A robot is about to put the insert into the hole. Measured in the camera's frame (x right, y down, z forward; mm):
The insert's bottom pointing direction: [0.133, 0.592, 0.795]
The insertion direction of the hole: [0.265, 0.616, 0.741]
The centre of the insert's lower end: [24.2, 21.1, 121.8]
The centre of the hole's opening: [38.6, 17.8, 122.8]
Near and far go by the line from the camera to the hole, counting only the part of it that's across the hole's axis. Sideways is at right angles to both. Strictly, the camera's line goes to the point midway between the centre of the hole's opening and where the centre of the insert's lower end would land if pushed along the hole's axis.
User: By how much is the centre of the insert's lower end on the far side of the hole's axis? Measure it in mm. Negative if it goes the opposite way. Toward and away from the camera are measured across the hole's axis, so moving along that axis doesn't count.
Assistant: -3.6
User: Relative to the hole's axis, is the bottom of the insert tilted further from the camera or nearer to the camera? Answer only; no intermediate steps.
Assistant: further
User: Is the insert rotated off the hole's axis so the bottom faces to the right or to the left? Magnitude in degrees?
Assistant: 8° left
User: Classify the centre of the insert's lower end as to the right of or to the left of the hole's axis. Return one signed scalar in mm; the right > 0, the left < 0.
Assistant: -14.1
